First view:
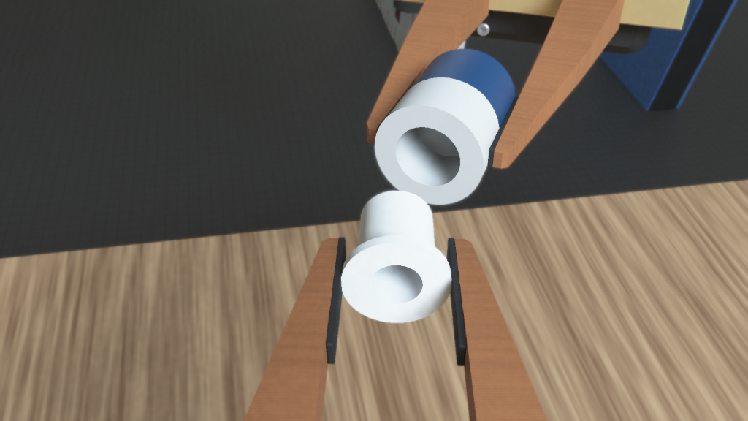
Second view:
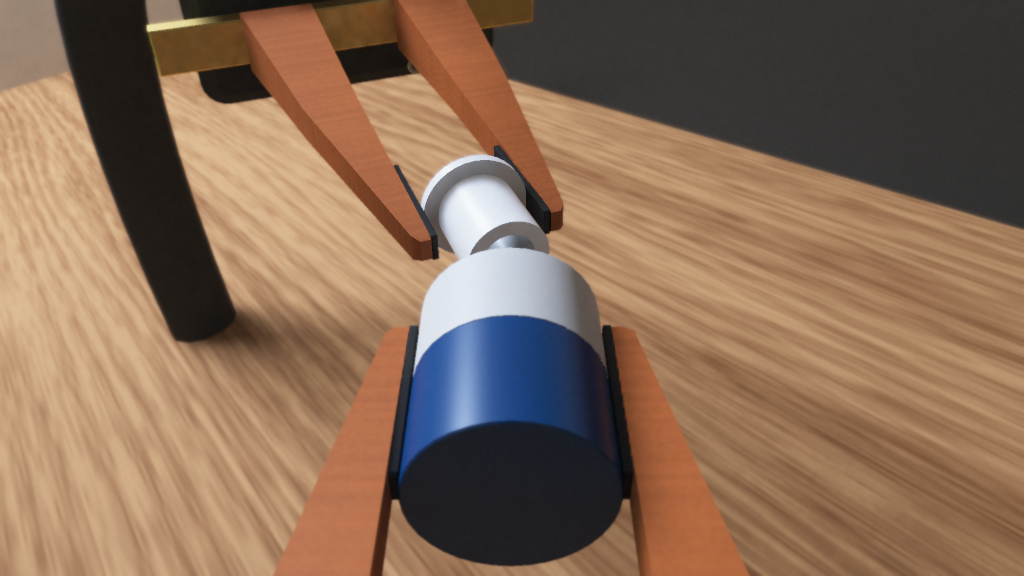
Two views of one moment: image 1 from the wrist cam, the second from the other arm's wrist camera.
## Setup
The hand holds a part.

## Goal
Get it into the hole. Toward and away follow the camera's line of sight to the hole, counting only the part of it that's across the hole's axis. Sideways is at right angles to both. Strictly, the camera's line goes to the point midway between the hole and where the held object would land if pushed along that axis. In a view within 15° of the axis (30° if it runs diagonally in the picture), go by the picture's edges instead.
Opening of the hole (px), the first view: (427, 157)
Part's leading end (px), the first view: (396, 220)
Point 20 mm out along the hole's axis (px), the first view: (395, 207)
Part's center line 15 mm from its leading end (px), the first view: (396, 269)
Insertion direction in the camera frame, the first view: [0.39, -0.57, 0.72]
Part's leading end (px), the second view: (509, 259)
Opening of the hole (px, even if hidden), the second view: (510, 320)
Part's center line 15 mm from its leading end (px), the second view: (479, 214)
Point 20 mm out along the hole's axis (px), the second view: (510, 244)
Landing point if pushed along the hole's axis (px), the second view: (509, 336)
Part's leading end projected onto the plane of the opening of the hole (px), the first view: (427, 169)
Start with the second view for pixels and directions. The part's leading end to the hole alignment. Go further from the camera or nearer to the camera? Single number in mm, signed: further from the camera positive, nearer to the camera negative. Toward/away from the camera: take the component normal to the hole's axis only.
-3.1
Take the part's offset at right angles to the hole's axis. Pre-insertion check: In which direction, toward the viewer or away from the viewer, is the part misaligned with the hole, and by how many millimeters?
Away from the viewer, 3.1 mm
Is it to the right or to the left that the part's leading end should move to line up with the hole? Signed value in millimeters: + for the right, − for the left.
0.2
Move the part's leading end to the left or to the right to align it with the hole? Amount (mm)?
Right, 0.2 mm
